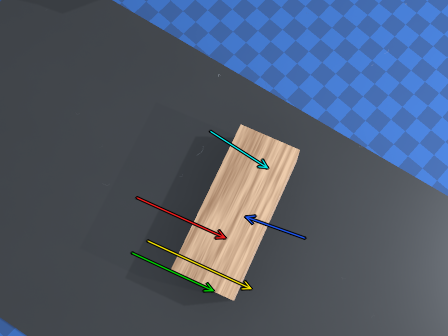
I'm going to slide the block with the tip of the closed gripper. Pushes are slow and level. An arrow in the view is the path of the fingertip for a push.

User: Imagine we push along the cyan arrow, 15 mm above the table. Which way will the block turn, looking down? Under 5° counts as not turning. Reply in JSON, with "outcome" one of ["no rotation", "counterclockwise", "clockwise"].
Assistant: {"outcome": "clockwise"}
